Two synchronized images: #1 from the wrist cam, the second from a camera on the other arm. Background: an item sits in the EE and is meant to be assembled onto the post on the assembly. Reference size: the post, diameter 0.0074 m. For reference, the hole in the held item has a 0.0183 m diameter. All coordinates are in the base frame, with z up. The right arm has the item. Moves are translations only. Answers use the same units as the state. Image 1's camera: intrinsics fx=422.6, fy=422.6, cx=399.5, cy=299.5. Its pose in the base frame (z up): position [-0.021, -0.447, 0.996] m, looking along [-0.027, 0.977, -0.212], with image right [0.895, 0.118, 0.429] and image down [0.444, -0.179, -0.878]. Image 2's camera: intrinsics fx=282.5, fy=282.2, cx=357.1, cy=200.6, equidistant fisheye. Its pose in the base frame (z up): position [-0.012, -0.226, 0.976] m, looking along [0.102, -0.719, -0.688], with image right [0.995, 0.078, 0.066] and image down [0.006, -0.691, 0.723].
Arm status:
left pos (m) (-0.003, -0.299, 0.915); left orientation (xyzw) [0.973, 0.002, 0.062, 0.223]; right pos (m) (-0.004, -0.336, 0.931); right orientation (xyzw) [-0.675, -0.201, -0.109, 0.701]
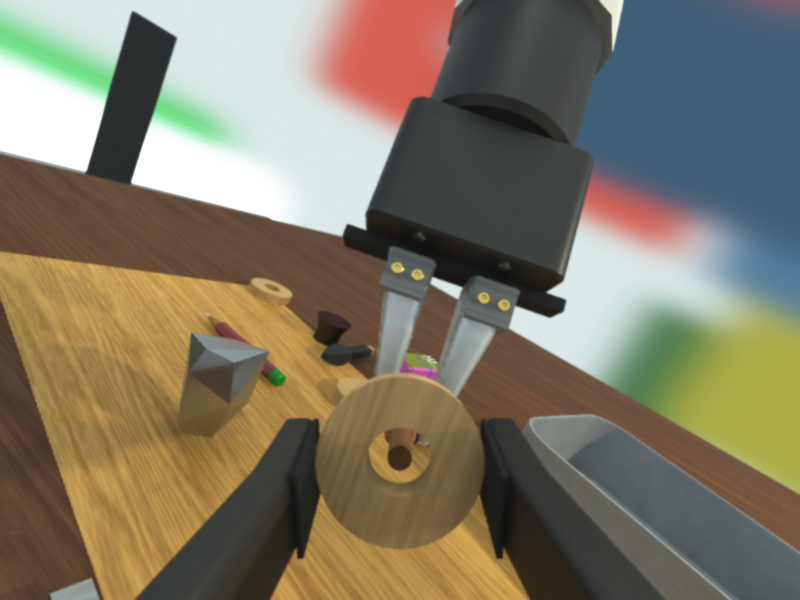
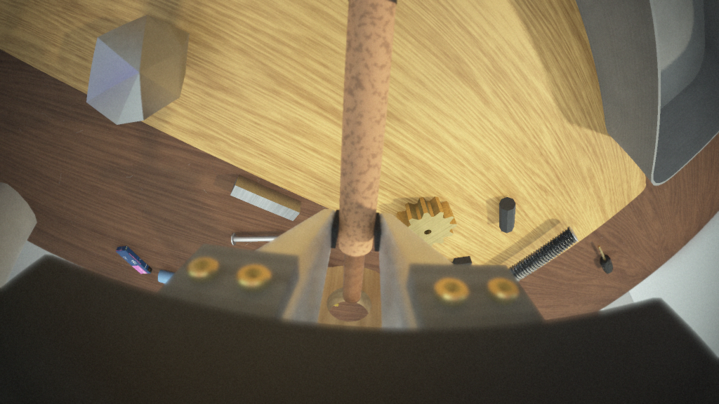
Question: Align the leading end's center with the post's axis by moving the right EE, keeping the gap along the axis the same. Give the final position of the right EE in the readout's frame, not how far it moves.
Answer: (-0.003, -0.337, 0.929)
